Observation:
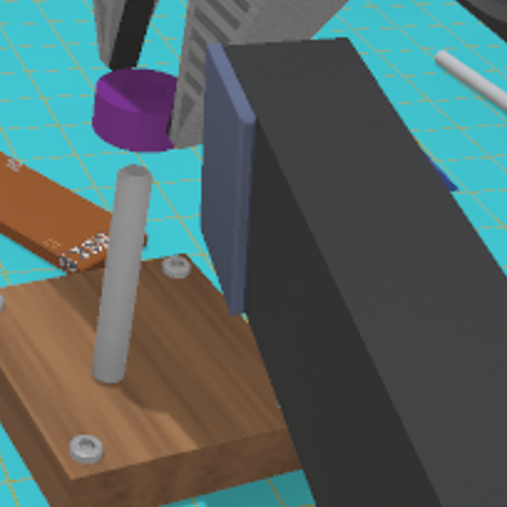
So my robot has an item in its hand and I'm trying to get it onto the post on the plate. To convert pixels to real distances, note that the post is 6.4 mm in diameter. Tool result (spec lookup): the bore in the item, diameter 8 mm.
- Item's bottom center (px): [139, 129]
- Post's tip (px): [135, 170]
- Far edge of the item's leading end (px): [142, 107]
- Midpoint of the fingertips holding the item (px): [150, 99]
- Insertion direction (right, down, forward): [-0.07, 0.86, 0.50]
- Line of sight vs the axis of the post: 60 degrees
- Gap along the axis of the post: 8.5 mm
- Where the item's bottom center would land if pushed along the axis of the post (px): [133, 171]
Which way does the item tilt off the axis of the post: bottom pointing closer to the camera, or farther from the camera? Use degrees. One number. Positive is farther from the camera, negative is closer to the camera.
0
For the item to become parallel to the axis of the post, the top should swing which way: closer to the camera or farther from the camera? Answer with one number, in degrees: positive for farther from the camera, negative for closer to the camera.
0
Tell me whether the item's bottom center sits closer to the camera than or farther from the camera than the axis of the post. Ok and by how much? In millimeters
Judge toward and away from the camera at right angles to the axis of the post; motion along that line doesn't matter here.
0.3 mm closer
